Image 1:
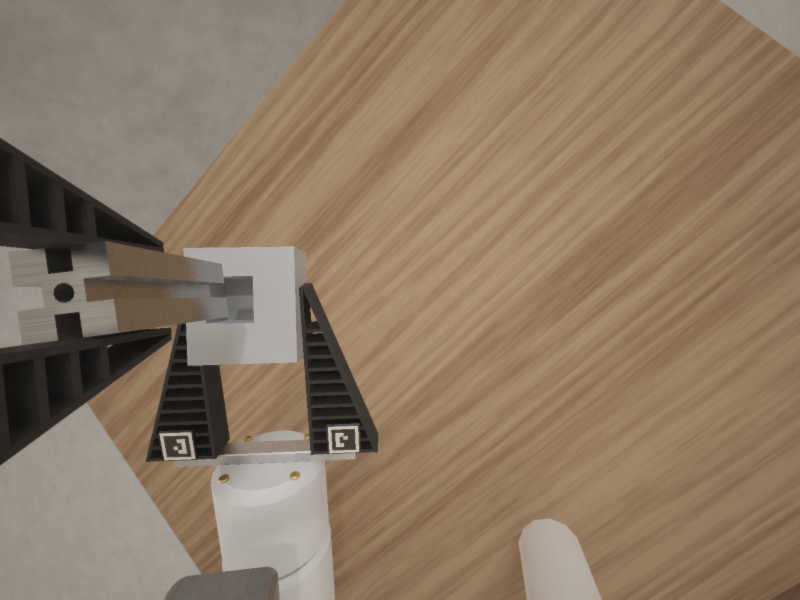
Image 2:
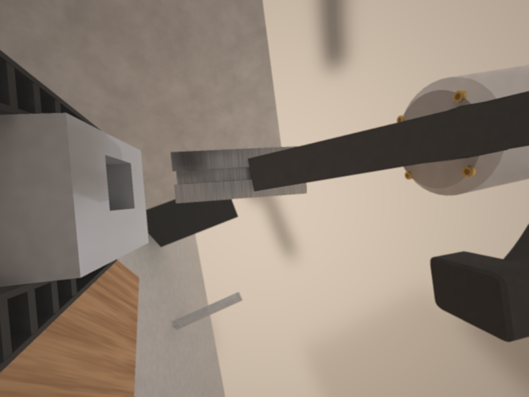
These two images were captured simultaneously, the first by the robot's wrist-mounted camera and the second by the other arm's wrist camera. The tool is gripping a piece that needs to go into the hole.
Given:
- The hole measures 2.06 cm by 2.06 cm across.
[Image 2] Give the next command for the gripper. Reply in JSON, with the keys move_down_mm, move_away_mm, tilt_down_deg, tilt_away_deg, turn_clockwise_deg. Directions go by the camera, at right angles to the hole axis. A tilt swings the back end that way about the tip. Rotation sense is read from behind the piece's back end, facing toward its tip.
{"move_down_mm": 1.3, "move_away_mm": -2.9, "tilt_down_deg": 0, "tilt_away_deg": 0, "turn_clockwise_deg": 6}
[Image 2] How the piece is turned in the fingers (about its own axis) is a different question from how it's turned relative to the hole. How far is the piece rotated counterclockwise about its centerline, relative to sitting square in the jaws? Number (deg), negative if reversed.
3
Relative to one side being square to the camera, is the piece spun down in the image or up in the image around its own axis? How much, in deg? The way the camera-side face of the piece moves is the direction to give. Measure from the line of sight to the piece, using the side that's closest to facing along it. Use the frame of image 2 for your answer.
0°
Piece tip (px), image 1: (198, 293)
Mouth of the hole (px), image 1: (229, 299)
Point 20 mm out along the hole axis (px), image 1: (205, 300)
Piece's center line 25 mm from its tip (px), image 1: (153, 293)
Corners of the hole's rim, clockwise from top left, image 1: (204, 276), (252, 275), (254, 322), (206, 323)
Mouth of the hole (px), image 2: (121, 184)
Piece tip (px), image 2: (179, 177)
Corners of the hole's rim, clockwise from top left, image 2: (104, 154), (130, 163), (134, 208), (109, 211)
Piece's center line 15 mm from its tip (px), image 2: (214, 175)
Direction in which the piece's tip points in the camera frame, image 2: [-0.99, 0.08, -0.13]
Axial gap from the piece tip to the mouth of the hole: 22.2 mm
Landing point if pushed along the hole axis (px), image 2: (124, 181)
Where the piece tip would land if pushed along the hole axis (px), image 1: (225, 293)
